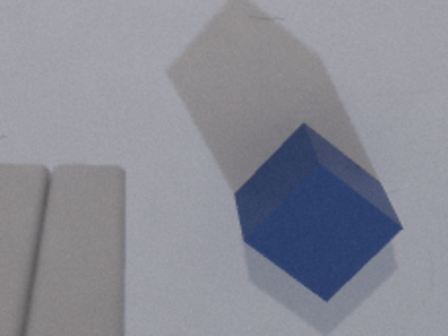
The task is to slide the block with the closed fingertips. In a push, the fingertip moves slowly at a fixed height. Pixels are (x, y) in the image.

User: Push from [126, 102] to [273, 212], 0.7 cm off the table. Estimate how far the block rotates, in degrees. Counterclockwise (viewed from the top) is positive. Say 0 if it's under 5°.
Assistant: 39
